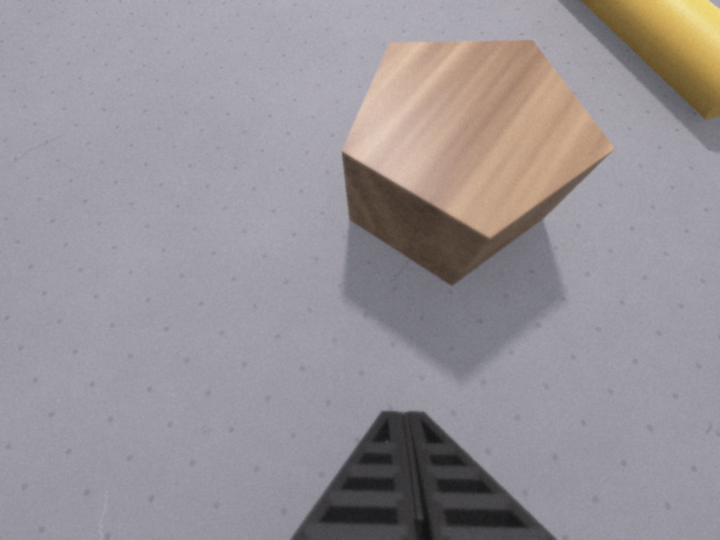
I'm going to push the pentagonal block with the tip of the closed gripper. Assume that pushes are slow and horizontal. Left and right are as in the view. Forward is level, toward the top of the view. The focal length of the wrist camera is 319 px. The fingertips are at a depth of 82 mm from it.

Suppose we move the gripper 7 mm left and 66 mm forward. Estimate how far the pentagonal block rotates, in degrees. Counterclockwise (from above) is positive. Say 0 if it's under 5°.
-14

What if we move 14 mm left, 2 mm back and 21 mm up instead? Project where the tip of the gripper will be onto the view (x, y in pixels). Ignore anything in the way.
[343, 442]

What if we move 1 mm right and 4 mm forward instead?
[406, 403]

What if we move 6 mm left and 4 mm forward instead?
[377, 406]

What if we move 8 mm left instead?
[370, 420]
